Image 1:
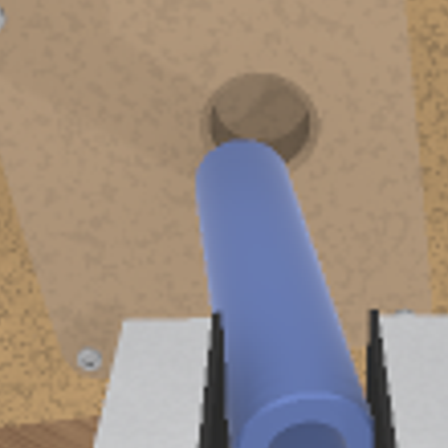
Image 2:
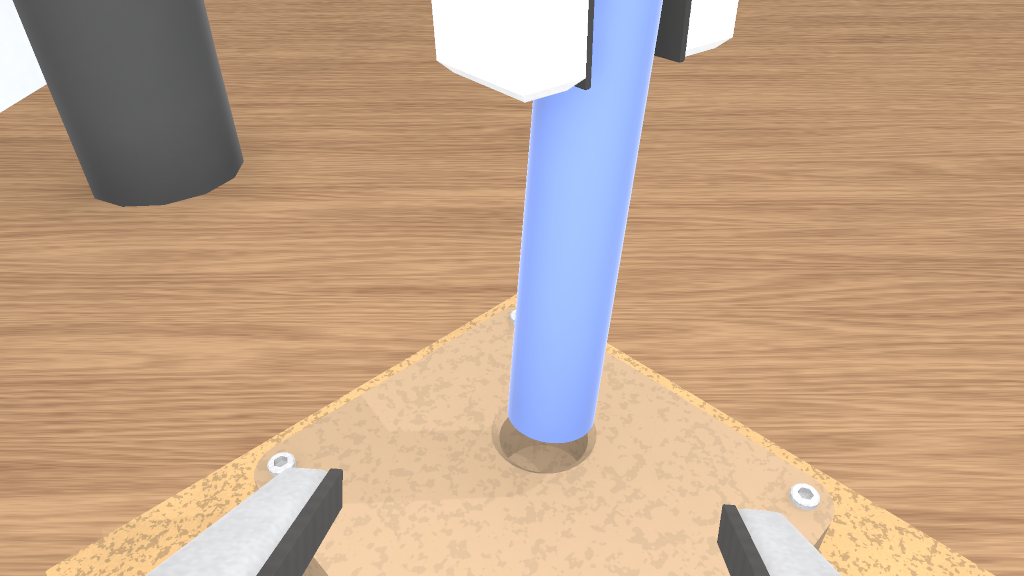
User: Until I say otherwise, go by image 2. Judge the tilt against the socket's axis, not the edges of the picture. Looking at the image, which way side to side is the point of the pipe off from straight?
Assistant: Left

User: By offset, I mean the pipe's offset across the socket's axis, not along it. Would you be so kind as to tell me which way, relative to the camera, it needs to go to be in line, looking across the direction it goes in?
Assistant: Away from the camera

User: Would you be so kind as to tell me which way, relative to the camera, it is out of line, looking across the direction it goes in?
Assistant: Toward the camera

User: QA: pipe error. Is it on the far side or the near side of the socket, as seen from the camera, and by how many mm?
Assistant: Near side, 5.7 mm

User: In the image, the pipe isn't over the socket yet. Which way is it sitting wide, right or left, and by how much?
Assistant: Right, 1.2 mm

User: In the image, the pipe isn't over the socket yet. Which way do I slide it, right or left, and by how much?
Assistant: Left, 1.2 mm

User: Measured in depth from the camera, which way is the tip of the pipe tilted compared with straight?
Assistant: Toward the camera

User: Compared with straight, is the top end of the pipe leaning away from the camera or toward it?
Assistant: Away
